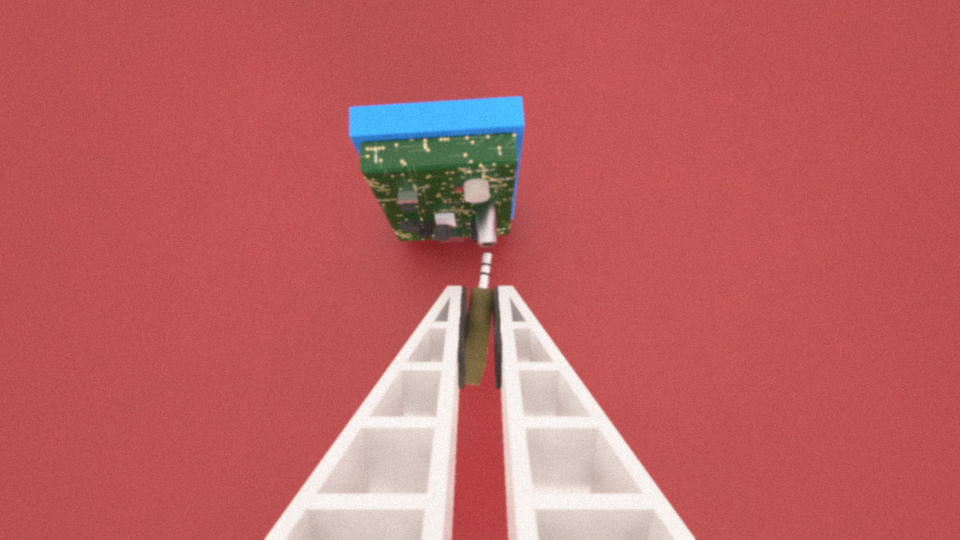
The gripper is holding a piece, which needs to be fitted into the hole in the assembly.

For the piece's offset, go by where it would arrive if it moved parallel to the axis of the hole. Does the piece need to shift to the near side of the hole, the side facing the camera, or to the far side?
near
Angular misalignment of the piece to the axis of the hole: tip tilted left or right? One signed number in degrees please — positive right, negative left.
+10.6
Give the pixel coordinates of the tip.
(487, 253)
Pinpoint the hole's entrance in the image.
(487, 244)
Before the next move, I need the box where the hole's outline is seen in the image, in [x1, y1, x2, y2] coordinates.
[481, 242, 493, 246]
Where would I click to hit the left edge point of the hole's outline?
(481, 244)
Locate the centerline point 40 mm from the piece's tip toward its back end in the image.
(473, 363)
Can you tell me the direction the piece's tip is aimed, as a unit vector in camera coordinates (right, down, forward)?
[0.13, -0.96, 0.26]
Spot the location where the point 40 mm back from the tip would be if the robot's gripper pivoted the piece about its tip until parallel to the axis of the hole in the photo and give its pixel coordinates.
(495, 364)
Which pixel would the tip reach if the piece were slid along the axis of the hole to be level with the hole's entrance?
(487, 250)
